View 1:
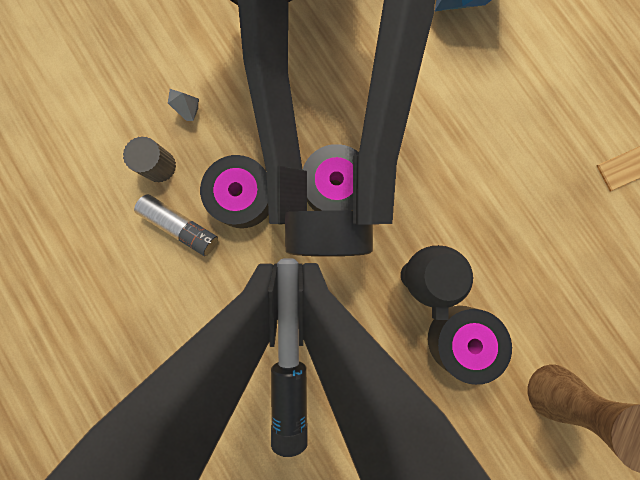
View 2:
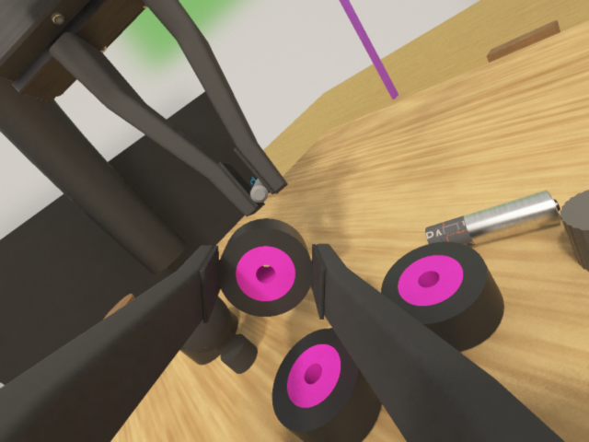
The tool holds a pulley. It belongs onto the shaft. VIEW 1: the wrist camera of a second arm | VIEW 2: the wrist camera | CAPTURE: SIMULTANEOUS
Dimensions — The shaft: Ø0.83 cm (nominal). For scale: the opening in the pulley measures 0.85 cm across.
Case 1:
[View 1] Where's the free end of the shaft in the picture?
(287, 259)
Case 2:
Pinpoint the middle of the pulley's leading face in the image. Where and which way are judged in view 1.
(328, 252)
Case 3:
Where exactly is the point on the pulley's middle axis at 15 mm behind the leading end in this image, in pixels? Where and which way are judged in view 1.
(328, 220)
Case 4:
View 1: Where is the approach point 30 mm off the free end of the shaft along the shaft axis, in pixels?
(287, 181)
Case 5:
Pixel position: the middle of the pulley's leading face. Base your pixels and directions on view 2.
(266, 258)
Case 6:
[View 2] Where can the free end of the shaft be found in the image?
(259, 194)
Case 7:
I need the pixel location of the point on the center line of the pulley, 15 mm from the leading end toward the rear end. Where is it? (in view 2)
(266, 270)
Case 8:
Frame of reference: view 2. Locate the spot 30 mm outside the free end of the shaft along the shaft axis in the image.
(255, 207)
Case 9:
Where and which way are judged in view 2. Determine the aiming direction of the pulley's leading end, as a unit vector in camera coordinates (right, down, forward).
[-0.07, -0.24, 0.97]
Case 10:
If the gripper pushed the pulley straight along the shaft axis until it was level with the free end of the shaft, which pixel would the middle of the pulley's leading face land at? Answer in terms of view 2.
(266, 258)
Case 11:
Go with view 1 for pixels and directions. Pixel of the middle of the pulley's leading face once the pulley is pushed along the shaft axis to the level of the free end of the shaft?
(328, 252)
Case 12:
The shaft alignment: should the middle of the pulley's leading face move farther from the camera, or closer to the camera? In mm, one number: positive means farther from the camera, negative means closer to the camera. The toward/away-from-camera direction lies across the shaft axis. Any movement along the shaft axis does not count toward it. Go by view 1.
-26
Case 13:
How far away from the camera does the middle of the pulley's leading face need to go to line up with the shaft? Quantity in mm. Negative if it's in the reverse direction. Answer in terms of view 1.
-26
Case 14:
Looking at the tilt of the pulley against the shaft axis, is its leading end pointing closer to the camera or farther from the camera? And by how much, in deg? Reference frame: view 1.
0°
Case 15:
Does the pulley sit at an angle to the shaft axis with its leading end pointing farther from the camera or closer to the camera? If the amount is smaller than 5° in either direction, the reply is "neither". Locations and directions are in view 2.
neither
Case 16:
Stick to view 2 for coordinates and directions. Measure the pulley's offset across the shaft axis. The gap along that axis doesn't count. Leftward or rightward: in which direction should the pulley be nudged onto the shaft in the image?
Leftward
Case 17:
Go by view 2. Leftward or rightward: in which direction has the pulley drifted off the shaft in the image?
Rightward
